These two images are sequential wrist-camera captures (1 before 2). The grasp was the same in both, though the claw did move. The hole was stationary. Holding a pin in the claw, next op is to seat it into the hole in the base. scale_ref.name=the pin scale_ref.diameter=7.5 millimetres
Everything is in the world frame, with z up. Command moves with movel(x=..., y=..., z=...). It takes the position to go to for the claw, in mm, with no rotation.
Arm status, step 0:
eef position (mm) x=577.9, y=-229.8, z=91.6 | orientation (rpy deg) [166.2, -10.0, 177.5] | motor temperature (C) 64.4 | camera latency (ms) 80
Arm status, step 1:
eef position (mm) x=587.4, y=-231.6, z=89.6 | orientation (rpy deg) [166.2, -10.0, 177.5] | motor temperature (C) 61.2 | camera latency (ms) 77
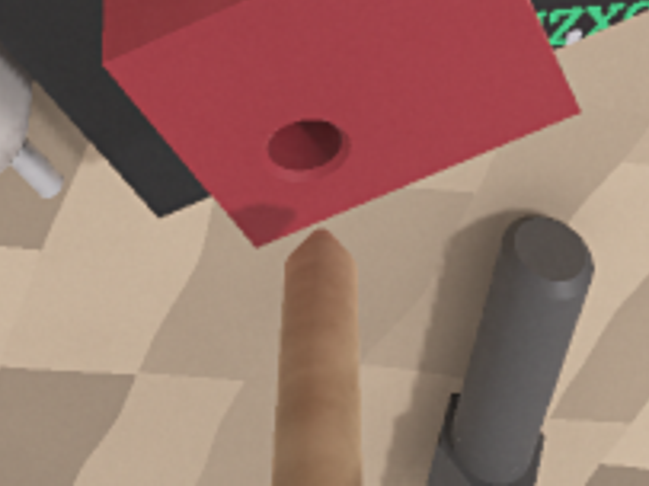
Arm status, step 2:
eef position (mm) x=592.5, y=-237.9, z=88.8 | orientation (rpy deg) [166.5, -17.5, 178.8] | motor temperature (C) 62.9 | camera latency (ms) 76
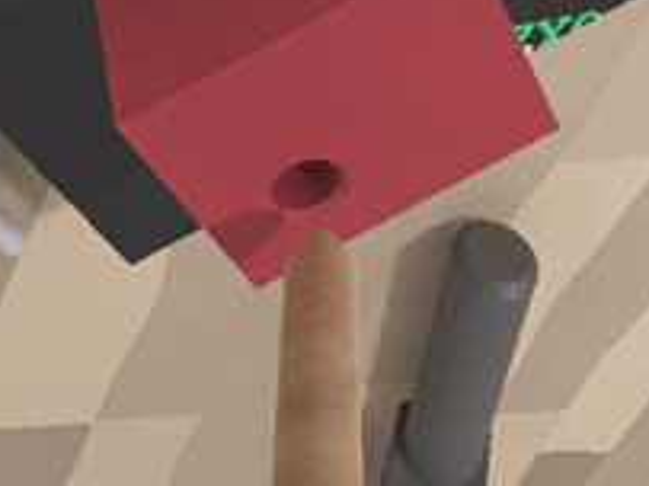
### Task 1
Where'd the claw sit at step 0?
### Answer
x=577.9, y=-229.8, z=91.6
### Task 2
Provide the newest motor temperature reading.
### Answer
62.9 C
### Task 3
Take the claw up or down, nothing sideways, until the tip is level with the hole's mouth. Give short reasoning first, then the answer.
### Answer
Now at x=592.5, y=-237.9, z=88.8
Move by x=0.0, y=0.0, z=-5.5
x: 592.5 + 0.0 = 592.5
y: -237.9 + 0.0 = -237.9
z: 88.8 - 5.5 = 83.3
Answer: movel(x=592.5, y=-237.9, z=83.3)
